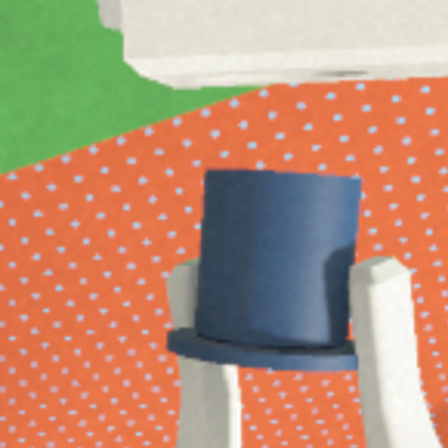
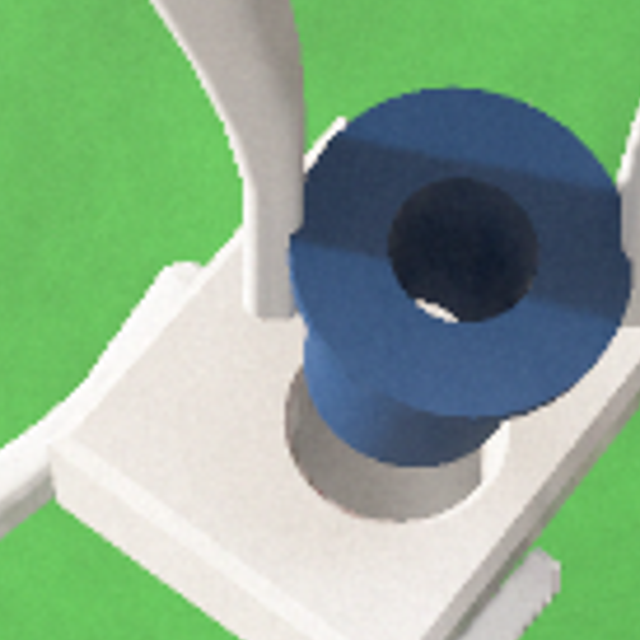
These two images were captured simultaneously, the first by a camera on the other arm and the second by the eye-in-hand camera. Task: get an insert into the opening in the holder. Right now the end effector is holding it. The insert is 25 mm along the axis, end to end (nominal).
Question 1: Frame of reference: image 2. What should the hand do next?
Tilt the insert's rear end 4° left and 6° away from the camera, pivoting on its leading end. Then slide it straight in.
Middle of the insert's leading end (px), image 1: (283, 173)
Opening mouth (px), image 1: (280, 77)
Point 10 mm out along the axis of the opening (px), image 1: (282, 154)
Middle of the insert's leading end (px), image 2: (412, 362)
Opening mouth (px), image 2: (396, 422)
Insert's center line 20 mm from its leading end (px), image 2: (452, 273)
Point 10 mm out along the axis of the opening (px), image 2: (409, 375)
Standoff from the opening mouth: 12.6 mm
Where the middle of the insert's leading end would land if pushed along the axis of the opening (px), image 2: (396, 421)
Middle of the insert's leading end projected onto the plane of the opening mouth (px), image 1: (281, 77)
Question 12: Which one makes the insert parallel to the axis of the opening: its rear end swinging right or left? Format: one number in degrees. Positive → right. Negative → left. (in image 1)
6
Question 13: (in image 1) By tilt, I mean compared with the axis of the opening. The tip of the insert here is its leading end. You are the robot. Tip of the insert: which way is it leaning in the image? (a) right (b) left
a
